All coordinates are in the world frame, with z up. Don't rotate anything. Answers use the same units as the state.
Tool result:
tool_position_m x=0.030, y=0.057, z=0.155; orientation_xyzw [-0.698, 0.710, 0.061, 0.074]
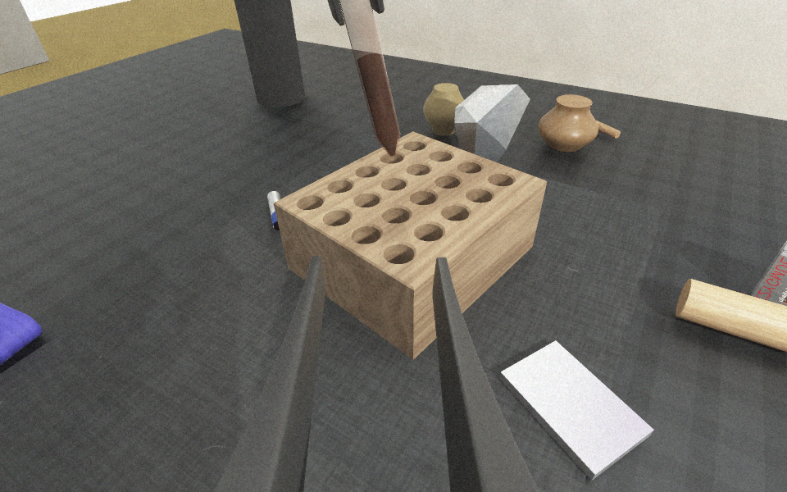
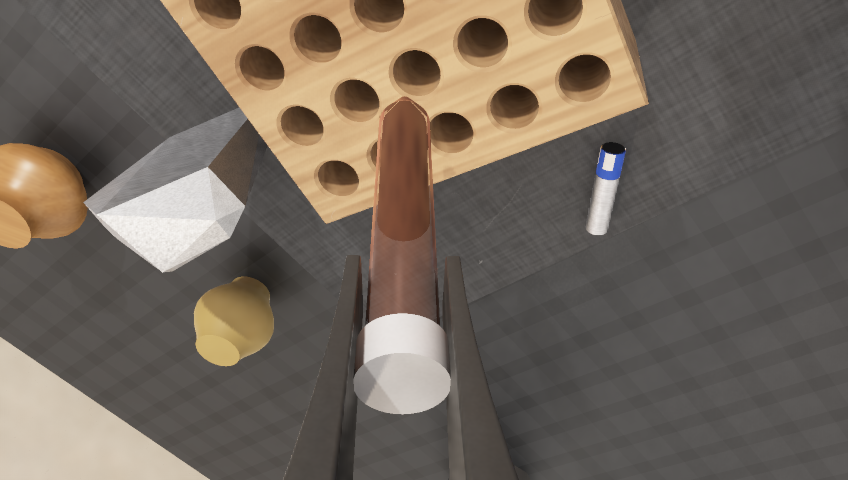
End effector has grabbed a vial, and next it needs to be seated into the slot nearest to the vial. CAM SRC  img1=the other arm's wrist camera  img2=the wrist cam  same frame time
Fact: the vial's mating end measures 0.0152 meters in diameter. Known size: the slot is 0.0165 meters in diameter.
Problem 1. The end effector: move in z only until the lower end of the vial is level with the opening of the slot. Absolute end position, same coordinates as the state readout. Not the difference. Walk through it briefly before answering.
Now at x=0.030, y=0.057, z=0.155
Move by x=0.000, y=0.000, z=-0.020
x: 0.030 + 0.000 = 0.030
y: 0.057 + 0.000 = 0.057
z: 0.155 - 0.020 = 0.135
Answer: x=0.030, y=0.057, z=0.135
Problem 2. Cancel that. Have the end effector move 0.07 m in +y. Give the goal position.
x=0.030, y=0.127, z=0.155
